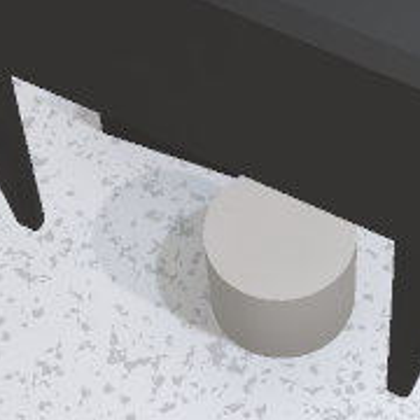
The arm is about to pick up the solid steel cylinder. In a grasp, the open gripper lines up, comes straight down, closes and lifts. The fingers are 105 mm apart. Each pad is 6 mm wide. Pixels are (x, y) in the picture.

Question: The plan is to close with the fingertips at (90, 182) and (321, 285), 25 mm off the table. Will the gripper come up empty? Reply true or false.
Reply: true
